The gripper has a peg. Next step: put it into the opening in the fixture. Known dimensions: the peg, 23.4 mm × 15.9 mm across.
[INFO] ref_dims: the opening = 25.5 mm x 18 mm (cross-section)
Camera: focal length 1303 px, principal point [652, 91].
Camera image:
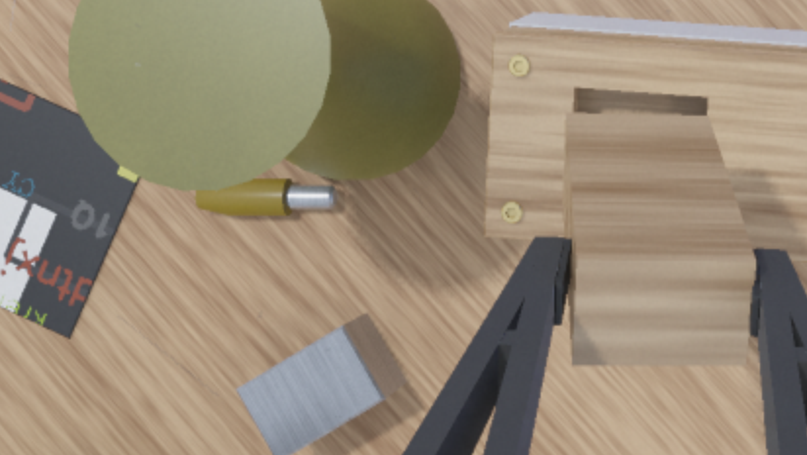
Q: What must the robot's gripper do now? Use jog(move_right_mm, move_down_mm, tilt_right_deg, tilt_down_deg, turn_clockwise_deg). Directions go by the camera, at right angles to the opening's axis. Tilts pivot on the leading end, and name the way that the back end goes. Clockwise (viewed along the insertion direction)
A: jog(-2.1, 2.1, -9, -15, 0)
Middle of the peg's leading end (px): [634, 158]
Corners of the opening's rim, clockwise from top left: [574, 87], [708, 97], [702, 190], [569, 180]
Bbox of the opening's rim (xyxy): [569, 87, 708, 190]
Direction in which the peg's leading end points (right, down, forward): [-0.09, -0.38, 0.92]
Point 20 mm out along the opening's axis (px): [628, 158]
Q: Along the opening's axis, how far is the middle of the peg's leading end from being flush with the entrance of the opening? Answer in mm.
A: Can't tell exactly when looking along the axis: about 13 to 39 mm. A look from the side would settle it.
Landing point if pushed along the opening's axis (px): [649, 128]
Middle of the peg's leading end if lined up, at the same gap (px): [622, 171]
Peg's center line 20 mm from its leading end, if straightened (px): [623, 182]
